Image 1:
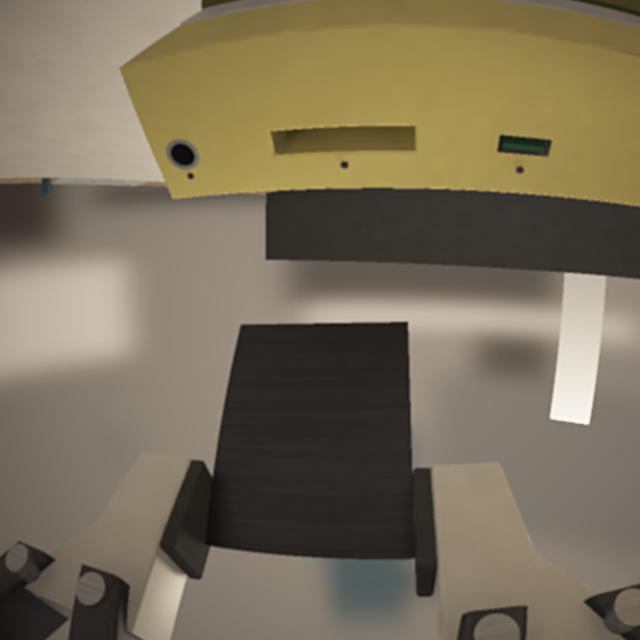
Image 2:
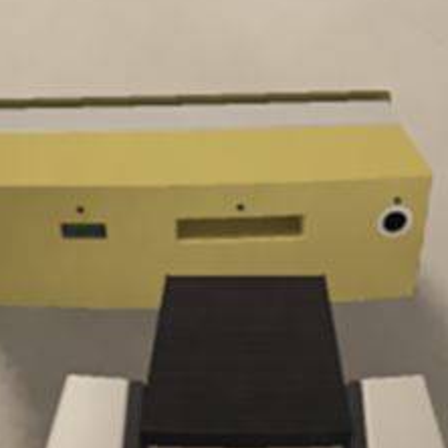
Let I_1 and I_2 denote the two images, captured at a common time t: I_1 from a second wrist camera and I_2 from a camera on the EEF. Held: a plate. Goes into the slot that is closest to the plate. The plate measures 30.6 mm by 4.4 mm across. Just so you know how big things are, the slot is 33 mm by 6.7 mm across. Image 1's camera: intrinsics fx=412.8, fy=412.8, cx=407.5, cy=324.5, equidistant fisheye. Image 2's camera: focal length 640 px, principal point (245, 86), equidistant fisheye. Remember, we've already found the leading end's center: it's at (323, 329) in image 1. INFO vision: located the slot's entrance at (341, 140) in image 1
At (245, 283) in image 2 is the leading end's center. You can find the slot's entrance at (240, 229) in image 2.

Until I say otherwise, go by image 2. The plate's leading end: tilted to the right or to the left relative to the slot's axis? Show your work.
Leading end at (245, 283)
30 mm back along its center line: (245, 397)
If it were straight, that would be at (255, 397)
The difference has a component of 9.9 px to the left
At about 6.47 px/mm, that's 9.9 / 6.47 = 1.5 mm
Its rear end leans asin(1.5 / 30) = 3° that way, so its leading end points to the right
Final answer: right

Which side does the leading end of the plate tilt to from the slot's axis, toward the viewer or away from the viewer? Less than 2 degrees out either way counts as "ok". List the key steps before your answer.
Leading end at (245, 283)
30 mm back along its center line: (245, 397)
If it were straight, that would be at (255, 397)
The difference has a component of 0.8 px toward the viewer
At about 4.15 px/mm, that's 0.8 / 4.15 = 0.2 mm
Its rear end leans asin(0.2 / 30) = 0° that way
Final answer: ok

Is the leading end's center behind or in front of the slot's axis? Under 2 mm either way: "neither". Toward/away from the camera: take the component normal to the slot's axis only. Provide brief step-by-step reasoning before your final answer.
Image 2: leading end at (245, 283), slot at (240, 229)
Image 1: leading end at (323, 329), slot at (341, 140)
Let g be the gap along the axis, d the offset away from image 2's camera, and s the offset to the right in image 2
s ≈ 0.1 mm
In image 2 it looks 10.8 mm out along the axis: 0.54 g + 0.84 d = 10.8
In image 1 it looks 32.5 mm out along the axis: 0.53 g - 0.78 d + 0.34 s = 32.5
Solving: g = 41.2 mm, d = -13.6 mm
Final answer: in front

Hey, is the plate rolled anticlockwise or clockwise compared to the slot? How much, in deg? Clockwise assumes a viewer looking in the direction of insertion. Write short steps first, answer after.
Across its leading end, its midline runs from (166, 282) to (324, 282)
Matched to the slot, that would run from (166, 283) to (324, 282)
So it's rolled about 0°
Final answer: 0 degrees
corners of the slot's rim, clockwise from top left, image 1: (269, 132), (415, 126), (415, 152), (275, 156)
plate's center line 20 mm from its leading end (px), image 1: (313, 435)
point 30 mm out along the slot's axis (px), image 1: (316, 229)
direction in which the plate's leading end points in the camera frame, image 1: [-0.02, -0.83, 0.56]
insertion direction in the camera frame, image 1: [0.03, -0.83, 0.56]
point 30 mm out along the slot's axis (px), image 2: (246, 301)
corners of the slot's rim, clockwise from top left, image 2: (176, 219), (304, 215), (303, 237), (177, 241)
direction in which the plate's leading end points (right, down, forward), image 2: [0.00, -0.34, 0.94]
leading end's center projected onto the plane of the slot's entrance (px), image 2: (237, 183)
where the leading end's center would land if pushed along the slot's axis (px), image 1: (350, 187)

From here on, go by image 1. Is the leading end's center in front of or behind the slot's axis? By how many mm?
12.9 mm behind

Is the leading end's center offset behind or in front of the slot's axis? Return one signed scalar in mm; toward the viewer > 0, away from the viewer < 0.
-12.9
